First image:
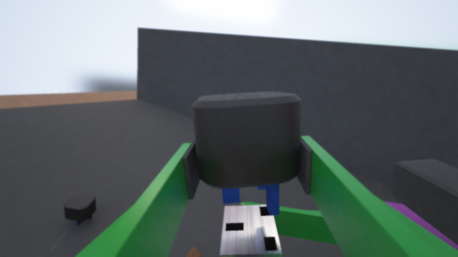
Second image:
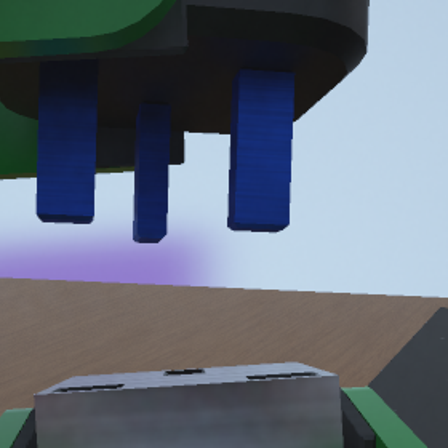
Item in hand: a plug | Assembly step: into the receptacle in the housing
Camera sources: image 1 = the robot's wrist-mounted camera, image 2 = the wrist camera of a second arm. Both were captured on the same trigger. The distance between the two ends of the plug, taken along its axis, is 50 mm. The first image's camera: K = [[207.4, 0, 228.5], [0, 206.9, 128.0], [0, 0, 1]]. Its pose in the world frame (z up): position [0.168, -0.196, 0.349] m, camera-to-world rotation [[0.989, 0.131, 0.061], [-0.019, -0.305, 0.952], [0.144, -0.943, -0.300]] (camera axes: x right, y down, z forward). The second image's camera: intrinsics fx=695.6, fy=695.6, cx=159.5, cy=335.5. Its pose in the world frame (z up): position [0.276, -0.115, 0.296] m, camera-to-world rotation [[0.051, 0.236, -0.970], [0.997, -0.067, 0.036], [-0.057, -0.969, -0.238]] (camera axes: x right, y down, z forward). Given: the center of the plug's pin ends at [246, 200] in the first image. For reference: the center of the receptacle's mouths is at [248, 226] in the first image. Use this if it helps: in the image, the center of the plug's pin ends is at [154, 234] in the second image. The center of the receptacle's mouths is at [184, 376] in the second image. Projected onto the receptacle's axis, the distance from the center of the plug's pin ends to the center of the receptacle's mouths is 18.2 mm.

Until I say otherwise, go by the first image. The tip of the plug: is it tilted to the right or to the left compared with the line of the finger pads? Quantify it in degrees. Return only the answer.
1 deg left
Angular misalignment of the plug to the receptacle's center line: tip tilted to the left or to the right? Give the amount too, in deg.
1 deg left
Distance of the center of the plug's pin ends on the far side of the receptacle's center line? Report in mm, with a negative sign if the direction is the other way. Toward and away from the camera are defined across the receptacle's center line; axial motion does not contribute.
-3
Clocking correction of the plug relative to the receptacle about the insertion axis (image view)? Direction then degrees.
CW 8 deg
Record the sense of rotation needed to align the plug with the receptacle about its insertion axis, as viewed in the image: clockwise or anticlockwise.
clockwise
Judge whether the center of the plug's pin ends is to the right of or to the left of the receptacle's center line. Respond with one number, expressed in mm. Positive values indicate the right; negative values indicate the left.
0
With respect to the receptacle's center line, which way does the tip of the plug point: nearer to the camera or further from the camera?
Nearer
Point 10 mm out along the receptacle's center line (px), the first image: [247, 210]
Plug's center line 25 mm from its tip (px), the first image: [244, 150]
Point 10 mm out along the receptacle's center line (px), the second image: [179, 297]
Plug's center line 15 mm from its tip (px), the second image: [158, 116]
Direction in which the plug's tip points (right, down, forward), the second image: [-0.03, 1.00, 0.03]
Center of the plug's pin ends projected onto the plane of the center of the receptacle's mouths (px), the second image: [164, 377]
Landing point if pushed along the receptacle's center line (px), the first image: [248, 230]
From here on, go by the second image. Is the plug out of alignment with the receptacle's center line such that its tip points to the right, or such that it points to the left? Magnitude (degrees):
6 deg left
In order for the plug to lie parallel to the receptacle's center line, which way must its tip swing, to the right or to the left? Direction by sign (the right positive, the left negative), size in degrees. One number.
6
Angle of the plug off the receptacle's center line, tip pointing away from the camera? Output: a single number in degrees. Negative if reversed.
1
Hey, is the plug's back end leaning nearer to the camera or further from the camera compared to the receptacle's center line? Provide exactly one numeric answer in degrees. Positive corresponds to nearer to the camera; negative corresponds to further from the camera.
1
